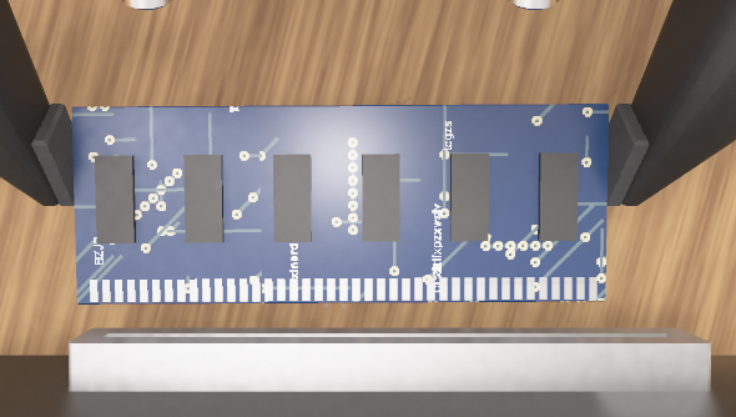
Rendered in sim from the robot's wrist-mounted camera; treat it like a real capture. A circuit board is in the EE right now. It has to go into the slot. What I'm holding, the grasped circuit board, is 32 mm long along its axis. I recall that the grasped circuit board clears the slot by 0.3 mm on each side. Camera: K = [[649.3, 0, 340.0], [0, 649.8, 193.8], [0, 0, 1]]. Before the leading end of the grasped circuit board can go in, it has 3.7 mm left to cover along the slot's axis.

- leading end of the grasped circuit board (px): [341, 302]
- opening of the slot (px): [387, 335]
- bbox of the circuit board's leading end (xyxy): [89, 299, 592, 304]
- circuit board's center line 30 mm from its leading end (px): [340, 115]
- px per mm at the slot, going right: 6.6
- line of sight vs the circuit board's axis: 77 degrees
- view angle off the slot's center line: 77 degrees
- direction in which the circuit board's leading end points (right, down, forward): [0.01, 1.00, 0.06]
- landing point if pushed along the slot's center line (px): [341, 325]
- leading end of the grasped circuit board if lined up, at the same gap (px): [387, 310]
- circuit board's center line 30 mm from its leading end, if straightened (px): [341, 115]
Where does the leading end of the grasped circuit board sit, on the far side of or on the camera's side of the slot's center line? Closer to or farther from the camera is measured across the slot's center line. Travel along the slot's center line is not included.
far side
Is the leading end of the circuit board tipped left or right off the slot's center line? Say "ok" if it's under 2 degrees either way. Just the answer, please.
ok
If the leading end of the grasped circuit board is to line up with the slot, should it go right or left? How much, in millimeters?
right, 7.2 mm
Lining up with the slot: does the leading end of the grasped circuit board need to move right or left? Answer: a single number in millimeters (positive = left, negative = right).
-7.2
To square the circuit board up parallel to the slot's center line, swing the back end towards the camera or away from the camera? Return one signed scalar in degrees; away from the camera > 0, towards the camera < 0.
+2
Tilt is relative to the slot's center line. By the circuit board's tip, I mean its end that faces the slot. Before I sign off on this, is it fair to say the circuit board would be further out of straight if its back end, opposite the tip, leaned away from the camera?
No
